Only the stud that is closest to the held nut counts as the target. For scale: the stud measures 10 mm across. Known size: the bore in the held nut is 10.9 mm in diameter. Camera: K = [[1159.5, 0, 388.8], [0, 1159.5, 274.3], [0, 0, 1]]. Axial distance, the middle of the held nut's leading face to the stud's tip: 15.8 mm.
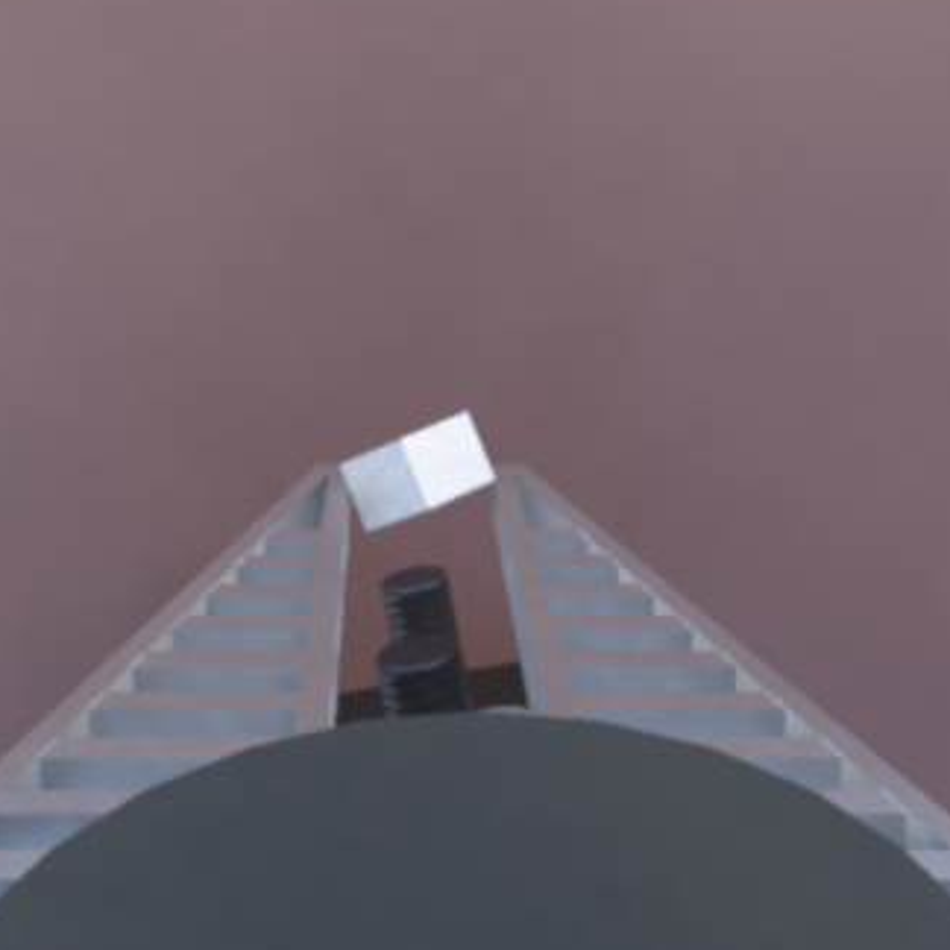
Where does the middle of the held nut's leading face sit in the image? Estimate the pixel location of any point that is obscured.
(432, 503)
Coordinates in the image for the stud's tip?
(414, 650)
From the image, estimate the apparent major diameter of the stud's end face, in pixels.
81
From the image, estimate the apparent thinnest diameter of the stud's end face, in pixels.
31
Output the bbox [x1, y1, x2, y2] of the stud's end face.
[374, 633, 454, 668]
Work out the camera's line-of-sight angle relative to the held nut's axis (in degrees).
86.5
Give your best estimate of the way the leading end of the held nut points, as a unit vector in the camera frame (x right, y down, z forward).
[0.38, 0.92, -0.13]
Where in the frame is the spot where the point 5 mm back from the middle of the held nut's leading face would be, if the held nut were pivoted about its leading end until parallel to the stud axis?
(424, 463)
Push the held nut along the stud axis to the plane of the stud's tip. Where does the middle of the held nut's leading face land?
(457, 631)
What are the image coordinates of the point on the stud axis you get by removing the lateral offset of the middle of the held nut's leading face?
(389, 520)
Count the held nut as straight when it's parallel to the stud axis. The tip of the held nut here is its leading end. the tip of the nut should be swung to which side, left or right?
left
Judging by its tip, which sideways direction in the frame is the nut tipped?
Right
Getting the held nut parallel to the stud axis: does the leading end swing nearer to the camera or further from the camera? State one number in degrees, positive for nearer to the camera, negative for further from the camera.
-11.5
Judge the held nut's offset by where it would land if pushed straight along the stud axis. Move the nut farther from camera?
No
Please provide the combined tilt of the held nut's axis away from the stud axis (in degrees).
16.1
